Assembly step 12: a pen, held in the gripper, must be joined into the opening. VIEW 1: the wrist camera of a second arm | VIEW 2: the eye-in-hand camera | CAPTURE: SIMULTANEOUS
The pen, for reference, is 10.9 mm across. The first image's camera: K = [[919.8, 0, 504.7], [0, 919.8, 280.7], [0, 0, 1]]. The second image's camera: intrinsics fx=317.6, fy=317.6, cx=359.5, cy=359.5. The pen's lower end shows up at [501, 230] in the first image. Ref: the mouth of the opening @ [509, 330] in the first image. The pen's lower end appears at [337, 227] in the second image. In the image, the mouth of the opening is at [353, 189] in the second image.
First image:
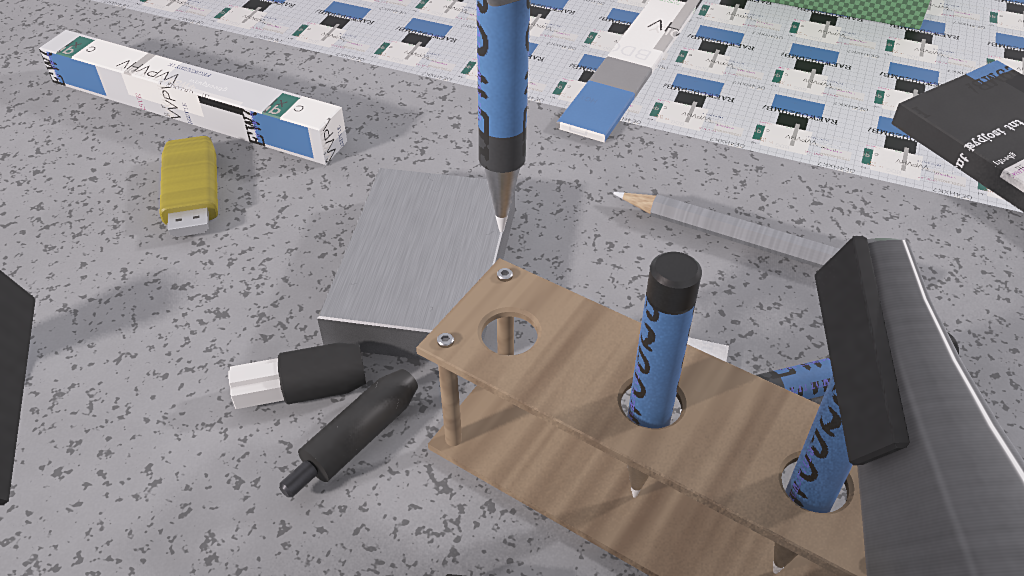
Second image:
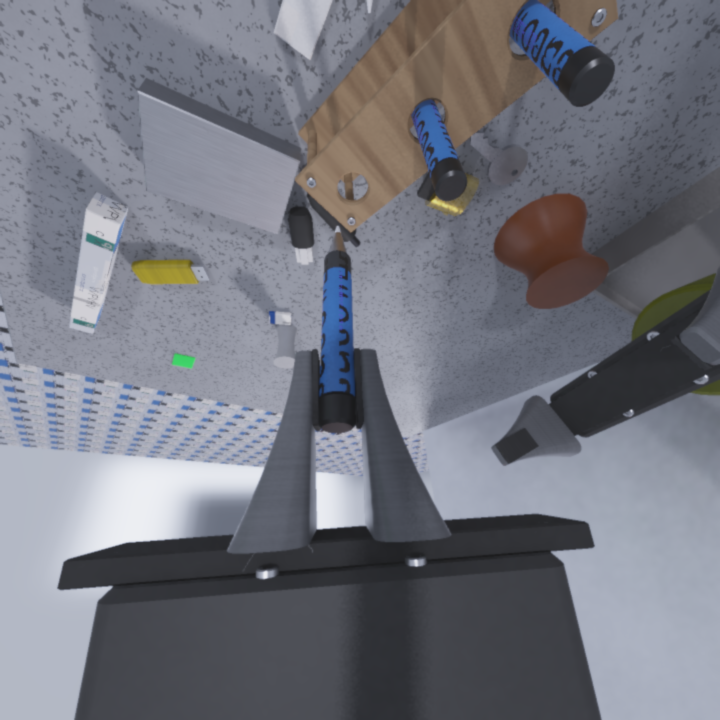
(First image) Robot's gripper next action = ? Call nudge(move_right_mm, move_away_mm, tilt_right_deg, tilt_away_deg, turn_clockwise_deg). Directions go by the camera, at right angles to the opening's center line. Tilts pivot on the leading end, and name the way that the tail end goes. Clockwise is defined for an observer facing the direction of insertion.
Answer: nudge(1.8, -8.0, -1, -2, 0)
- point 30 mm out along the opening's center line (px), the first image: [509, 249]
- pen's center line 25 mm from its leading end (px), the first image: [502, 148]
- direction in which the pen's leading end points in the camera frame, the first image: [-0.01, 0.72, 0.70]
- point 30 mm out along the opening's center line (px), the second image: [356, 229]
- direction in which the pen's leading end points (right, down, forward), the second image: [-0.03, -0.85, 0.53]
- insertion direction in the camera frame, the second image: [-0.06, -0.86, 0.51]
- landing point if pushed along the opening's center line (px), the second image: [336, 189]
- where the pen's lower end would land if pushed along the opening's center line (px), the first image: [502, 308]

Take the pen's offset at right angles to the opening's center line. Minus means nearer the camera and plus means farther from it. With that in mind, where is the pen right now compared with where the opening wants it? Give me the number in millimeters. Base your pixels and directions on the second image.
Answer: -0.6 mm

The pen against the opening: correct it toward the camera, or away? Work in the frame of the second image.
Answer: away

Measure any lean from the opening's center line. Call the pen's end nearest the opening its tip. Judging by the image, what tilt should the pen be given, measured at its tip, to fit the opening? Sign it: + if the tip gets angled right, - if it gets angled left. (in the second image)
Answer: -2°

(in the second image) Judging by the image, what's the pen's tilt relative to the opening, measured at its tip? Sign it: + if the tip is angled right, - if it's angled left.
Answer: 2°
